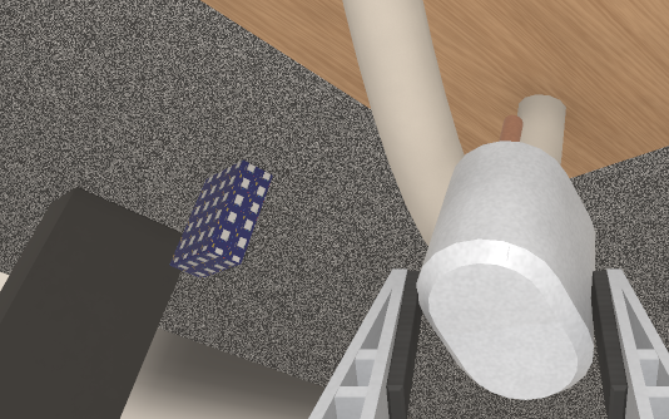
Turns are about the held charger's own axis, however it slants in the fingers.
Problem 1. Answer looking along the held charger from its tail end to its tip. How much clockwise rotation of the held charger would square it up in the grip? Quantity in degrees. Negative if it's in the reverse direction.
27
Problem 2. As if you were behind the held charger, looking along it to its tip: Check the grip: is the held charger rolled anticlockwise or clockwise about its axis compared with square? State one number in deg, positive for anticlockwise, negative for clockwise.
27
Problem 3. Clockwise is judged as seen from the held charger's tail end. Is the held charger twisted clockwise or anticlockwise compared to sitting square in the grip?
anticlockwise
